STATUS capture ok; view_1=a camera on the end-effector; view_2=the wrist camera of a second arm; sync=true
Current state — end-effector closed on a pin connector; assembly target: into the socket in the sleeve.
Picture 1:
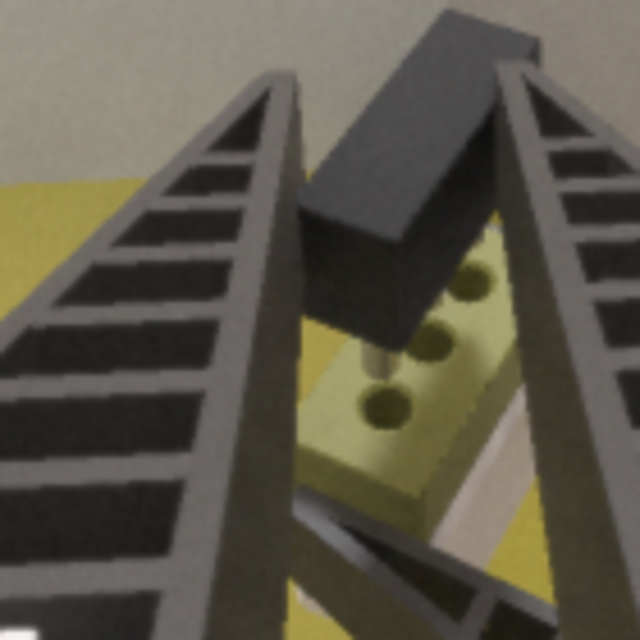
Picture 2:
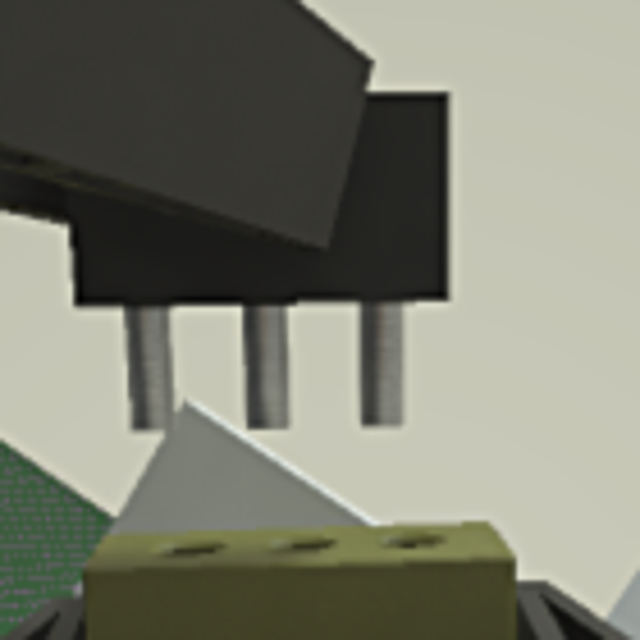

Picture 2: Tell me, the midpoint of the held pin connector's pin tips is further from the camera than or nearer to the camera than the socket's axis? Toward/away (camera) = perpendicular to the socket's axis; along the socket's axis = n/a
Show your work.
Picture 2: leading end at (268, 427), socket at (299, 544)
Picture 1: leading end at (426, 298), socket at (429, 341)
Let g be the gap along the axis, d the offset away from picture 2's camera, and s the offset to the right in picture 2
s ≈ -2.8 mm
In picture 2 it looks 12.2 mm out along the axis: 0.98 g + 0.19 d = 12.2
In picture 1 it looks -0.2 mm across the axis (right is positive): -0.88 d + 0.47 s = -0.2
Solving: g = 12.7 mm, d = -1.3 mm
Answer: nearer
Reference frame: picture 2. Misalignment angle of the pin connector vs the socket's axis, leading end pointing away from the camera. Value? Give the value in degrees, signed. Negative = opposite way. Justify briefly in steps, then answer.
If it were straight, the pin connector would be seen about 84° from end-on
It's seen about 84° from end-on
Its back end leans 84 - 84 = 0°
Answer: 0
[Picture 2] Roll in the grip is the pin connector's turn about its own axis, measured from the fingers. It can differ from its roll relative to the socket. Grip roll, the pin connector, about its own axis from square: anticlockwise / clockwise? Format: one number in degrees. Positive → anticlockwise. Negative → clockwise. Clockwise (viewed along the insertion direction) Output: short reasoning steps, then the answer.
Across its leading end, its midline runs from (133, 430) to (403, 424)
Square in the fingers, that would run from (145, 438) to (381, 418)
So it's rolled about 30° clockwise
Answer: -30
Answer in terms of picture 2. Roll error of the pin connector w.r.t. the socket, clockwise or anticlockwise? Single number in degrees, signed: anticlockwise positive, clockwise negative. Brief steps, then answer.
Across its leading end, its midline runs from (133, 430) to (403, 424)
Matched to the socket, that would run from (133, 430) to (403, 424)
So it's rolled about 0°
Answer: 0
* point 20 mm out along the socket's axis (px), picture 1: (426, 242)
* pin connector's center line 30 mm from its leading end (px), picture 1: (422, 127)
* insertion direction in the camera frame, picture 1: [0.00, 0.68, 0.74]
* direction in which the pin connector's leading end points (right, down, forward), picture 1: [0.00, 0.68, 0.73]
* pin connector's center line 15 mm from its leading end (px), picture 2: (263, 278)
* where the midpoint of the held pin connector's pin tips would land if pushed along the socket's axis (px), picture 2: (274, 546)
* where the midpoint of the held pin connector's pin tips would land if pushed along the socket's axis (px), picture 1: (427, 358)
